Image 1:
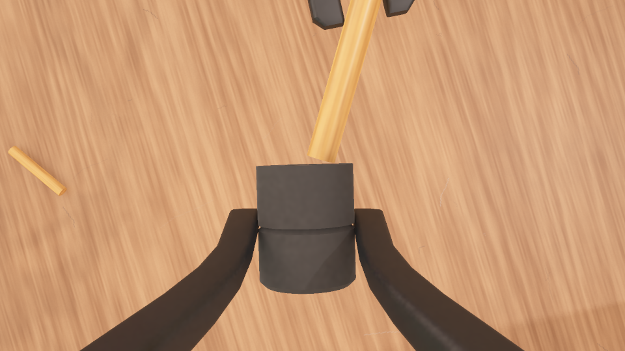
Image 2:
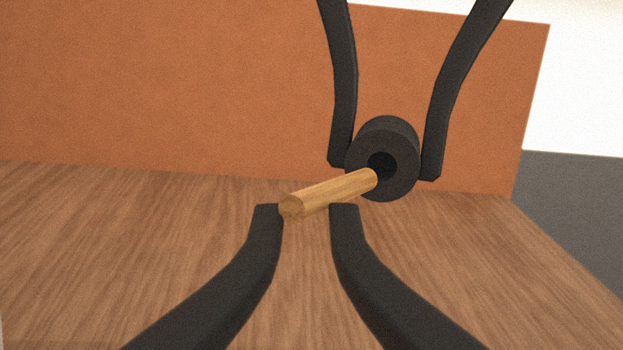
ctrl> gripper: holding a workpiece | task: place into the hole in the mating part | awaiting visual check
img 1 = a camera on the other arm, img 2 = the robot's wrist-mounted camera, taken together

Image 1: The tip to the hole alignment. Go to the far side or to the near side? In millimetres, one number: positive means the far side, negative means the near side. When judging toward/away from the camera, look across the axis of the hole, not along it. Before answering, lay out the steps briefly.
Image 1: tip at (320, 158), hole at (304, 164)
Image 2: tip at (366, 179), hole at (381, 166)
Let g be the gap along the axis, d the offset away from image 1's camera, and s the offset to the right in image 1
s ≈ 3.3 mm
In image 1 it looks 1.1 mm out along the axis: 1.0 g + 0.01 d = 1.1
In image 2 it looks 4.1 mm out along the axis: 0.26 g + 0.96 d + 0.12 s = 4.1
Solving: g = 1.1 mm, d = 3.6 mm
Final answer: -3.6
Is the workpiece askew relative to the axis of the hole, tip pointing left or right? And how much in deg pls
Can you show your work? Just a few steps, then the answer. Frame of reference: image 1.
Tip at (320, 158)
30 mm back along its center line: (361, 16)
If it were straight, that would be at (316, 12)
The difference has a component of 44.1 px right
At about 4.92 px/mm, that's 44.1 / 4.92 = 9.0 mm
Its rear end leans asin(9.0 / 30) = 17° that way, so its tip points left
Final answer: 17 degrees left
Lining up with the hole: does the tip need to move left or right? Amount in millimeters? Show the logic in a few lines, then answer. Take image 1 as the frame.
Tip at (320, 158), hole at (304, 164)
Gap along the axis ≈ 1.1 mm
Pushed straight in, it lands at (320, 164)
Its miss has a component of 16.3 px right
Scale that way ≈ 4.91 px/mm
Offset = 16.3 / 4.91 = 3.3 mm
Final answer: 3.3 mm left
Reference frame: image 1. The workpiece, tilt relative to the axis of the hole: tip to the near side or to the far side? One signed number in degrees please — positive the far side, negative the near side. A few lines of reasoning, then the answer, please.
If it were straight, the workpiece would be seen about 90° from end-on
It's seen about 86° from end-on
Its rear end leans 90 - 86 = 4° to the near side, so its tip points to the far side
Final answer: 4
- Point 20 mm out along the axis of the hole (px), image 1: (301, 64)
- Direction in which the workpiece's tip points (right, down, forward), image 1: [-0.27, 0.96, 0.10]
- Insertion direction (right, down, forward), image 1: [0.03, 1.00, 0.03]
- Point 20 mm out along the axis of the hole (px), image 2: (375, 189)
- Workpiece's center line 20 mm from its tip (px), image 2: (333, 192)
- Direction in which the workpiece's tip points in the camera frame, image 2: [0.46, -0.14, 0.87]
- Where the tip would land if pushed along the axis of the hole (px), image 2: (366, 178)
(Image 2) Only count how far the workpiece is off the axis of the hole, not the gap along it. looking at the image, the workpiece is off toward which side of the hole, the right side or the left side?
the left side
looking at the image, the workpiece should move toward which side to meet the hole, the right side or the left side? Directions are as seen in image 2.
the right side
